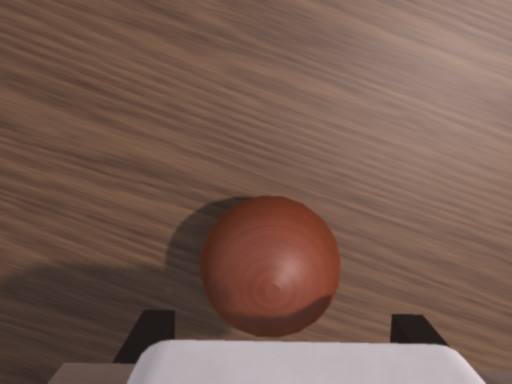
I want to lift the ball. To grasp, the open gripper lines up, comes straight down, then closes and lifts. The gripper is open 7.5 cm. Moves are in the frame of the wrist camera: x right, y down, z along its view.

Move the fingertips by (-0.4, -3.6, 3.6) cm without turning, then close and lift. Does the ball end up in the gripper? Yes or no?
No

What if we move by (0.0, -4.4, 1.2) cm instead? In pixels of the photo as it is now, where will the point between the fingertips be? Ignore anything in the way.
(280, 200)

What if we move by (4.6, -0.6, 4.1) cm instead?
(380, 285)

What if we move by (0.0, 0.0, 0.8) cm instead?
(281, 319)

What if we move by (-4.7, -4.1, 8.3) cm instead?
(185, 203)

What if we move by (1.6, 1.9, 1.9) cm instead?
(319, 359)

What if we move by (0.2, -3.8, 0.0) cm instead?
(287, 218)

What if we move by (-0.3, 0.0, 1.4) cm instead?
(273, 314)

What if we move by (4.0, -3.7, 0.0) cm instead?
(396, 220)
